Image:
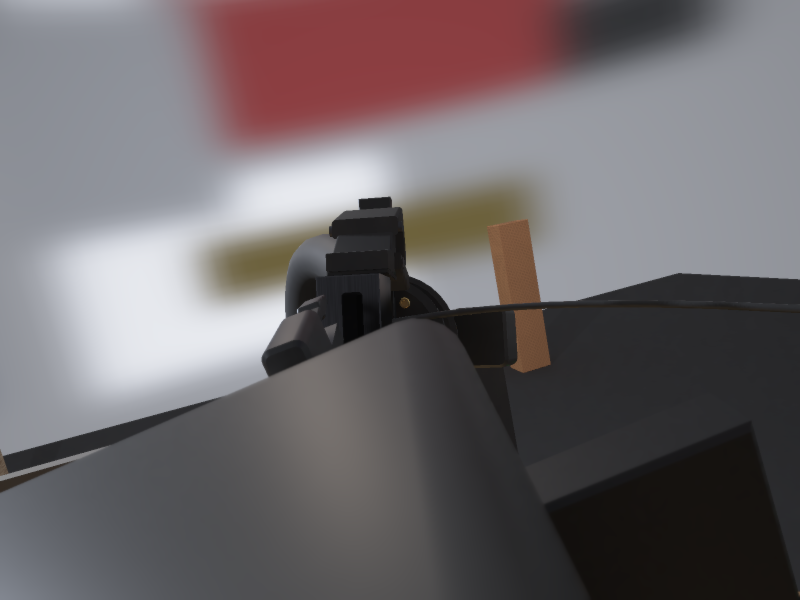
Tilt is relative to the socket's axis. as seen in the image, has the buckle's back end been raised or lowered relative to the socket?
it's been lowered.
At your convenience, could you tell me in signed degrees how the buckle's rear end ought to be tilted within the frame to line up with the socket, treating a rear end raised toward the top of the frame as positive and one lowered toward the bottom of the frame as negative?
+16°
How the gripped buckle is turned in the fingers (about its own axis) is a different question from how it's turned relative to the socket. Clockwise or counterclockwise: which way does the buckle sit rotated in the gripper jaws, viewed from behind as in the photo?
Clockwise
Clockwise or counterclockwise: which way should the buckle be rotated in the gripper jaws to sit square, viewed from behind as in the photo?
Counterclockwise
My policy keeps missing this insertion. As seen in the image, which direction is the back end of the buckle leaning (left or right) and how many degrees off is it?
Right, 10 degrees
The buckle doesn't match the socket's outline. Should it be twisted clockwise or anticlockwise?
clockwise
